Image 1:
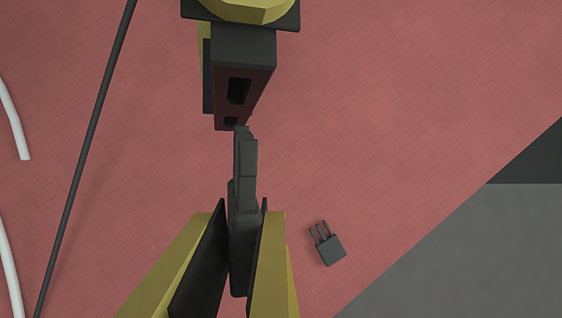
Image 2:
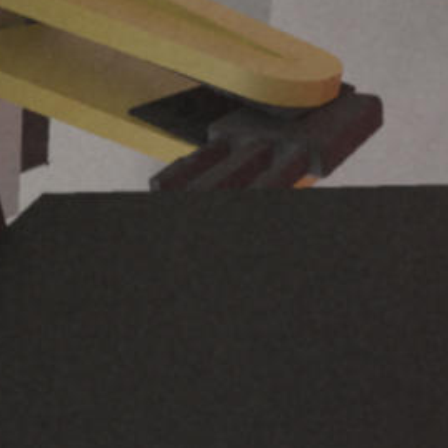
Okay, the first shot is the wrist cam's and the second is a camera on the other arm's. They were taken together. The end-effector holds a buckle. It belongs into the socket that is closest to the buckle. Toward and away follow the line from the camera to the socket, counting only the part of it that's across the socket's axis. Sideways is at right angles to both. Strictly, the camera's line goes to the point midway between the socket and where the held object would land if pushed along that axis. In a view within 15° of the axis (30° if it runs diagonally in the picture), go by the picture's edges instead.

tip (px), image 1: (244, 132)
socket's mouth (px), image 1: (237, 93)
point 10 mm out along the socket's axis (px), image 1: (237, 133)
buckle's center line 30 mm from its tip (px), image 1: (241, 237)
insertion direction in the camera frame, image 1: [-0.02, -1.00, 0.07]
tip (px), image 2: (198, 200)
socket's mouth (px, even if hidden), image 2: (178, 229)
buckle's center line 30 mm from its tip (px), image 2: (305, 122)
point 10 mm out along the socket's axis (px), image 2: (202, 190)
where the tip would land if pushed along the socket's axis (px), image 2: (174, 239)
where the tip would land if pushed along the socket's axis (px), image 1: (244, 92)
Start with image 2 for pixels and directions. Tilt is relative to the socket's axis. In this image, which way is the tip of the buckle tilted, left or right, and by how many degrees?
Left, 18 degrees
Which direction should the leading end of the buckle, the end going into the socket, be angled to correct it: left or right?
right
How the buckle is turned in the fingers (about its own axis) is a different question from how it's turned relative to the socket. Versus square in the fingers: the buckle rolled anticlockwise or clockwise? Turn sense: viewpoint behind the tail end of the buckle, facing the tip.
clockwise
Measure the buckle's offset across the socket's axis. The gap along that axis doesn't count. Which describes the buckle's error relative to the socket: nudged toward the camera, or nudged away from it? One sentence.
It's nudged away from the camera.
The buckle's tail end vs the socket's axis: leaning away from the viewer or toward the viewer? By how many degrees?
toward, 12°
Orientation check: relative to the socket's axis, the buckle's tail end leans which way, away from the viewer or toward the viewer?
toward
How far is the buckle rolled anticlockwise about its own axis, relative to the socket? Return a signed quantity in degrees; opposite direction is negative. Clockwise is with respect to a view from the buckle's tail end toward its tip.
0
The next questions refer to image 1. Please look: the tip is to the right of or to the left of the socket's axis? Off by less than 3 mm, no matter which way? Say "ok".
ok
